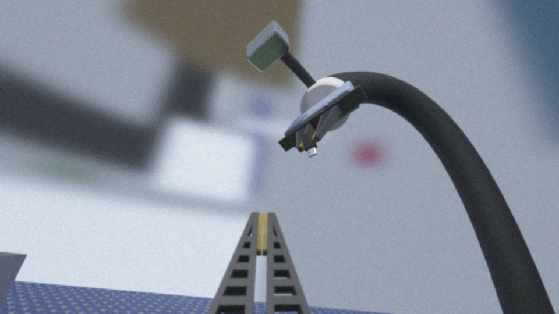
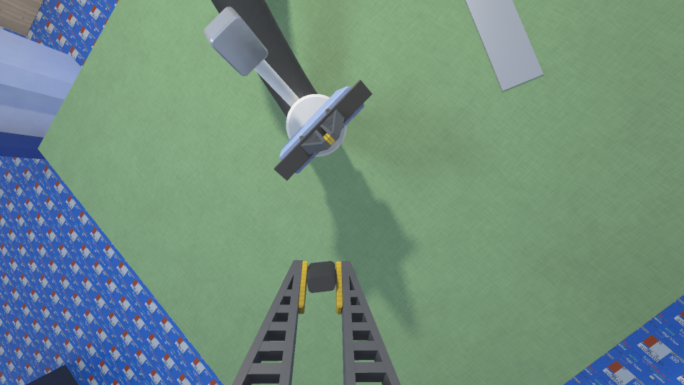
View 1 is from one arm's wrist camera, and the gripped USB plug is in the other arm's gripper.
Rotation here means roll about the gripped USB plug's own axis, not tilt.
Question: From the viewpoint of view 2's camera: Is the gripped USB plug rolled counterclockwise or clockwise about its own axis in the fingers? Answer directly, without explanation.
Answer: Counterclockwise
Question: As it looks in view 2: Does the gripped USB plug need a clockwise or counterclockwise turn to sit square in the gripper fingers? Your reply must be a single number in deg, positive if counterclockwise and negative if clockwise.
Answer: -7
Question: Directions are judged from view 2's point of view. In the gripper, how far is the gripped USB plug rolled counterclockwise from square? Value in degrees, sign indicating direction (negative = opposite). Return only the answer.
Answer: +7
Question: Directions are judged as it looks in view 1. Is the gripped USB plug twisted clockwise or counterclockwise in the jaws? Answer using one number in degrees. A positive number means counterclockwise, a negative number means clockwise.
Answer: -7
